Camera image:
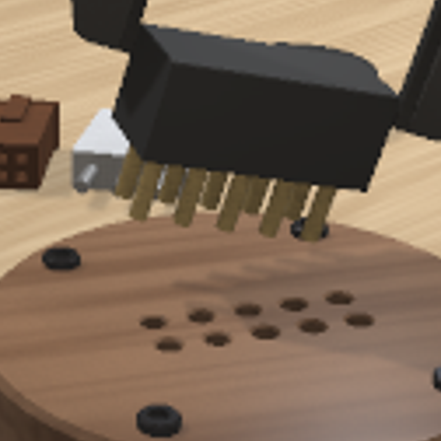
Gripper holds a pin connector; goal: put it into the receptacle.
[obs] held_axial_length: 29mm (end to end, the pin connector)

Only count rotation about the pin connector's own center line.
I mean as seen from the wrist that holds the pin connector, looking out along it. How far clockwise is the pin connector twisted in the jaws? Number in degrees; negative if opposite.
-21.5
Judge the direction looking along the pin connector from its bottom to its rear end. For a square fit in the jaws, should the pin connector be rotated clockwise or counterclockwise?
Counterclockwise
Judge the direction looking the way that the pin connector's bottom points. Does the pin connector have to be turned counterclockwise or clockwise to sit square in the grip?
Clockwise
